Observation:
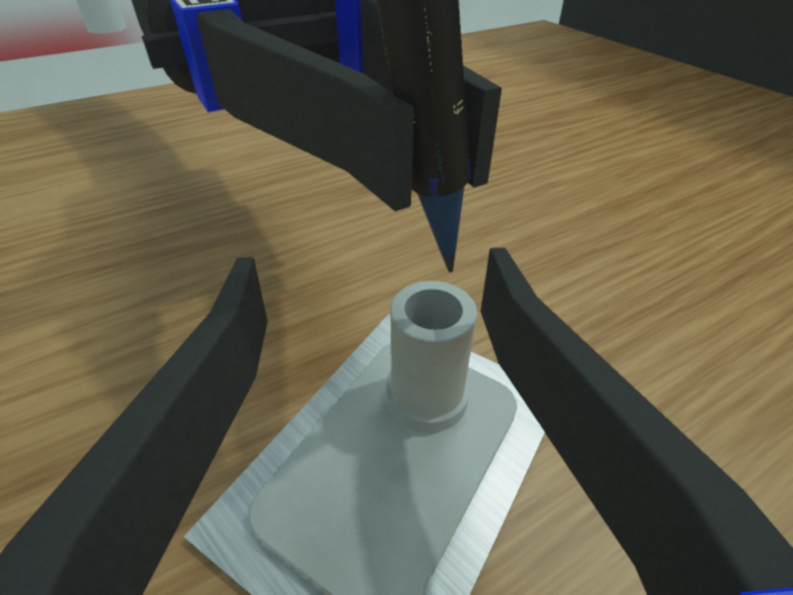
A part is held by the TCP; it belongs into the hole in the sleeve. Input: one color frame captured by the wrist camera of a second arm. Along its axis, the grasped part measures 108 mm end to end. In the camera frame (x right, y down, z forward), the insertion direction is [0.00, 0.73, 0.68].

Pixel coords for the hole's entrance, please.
(433, 308)

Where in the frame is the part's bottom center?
(450, 270)

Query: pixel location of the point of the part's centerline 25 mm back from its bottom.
(441, 200)

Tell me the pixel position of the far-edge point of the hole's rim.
(435, 289)

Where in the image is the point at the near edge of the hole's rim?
(431, 329)

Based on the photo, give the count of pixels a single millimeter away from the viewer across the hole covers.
2.2

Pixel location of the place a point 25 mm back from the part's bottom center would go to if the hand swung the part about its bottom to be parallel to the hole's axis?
(458, 194)

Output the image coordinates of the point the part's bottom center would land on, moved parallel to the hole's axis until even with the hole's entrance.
(446, 310)

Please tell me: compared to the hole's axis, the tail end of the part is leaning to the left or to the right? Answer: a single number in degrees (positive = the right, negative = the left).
-9

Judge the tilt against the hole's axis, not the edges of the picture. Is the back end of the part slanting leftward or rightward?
It slants leftward.

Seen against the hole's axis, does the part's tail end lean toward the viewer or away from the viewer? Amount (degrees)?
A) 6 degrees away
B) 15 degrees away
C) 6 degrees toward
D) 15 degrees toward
C

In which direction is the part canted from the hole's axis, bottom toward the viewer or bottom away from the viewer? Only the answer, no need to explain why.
away
